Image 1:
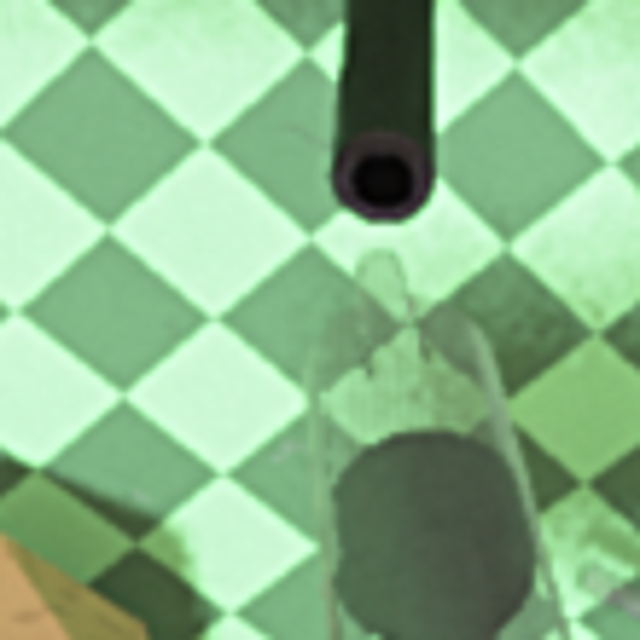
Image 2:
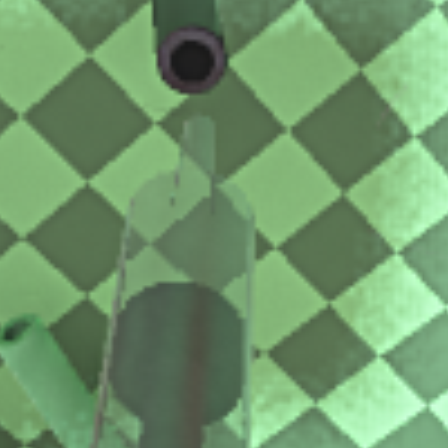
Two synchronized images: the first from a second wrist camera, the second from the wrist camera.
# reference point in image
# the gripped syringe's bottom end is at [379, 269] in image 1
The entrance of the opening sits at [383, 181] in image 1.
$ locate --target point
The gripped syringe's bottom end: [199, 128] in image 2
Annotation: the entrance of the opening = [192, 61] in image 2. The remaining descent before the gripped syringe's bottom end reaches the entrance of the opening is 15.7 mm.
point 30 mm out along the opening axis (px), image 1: [374, 397]
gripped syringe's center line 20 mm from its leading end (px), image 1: [403, 396]
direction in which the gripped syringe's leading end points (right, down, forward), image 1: [-0.20, -0.54, 0.82]
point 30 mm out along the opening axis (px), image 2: [209, 174]
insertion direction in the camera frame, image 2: [-0.10, -0.58, 0.81]
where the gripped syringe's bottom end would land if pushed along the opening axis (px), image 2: [191, 73]
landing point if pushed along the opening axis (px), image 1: [383, 165]

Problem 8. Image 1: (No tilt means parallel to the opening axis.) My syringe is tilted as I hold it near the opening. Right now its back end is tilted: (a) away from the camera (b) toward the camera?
b

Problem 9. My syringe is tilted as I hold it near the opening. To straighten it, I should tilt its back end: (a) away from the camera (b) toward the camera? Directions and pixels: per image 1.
a

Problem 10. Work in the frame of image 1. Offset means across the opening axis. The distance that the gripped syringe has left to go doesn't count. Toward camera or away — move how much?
1 mm away from the camera.

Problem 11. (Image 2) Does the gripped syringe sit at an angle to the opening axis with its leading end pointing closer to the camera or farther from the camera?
closer

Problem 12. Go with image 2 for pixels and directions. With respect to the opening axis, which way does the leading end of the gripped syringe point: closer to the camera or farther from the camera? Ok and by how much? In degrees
6° closer
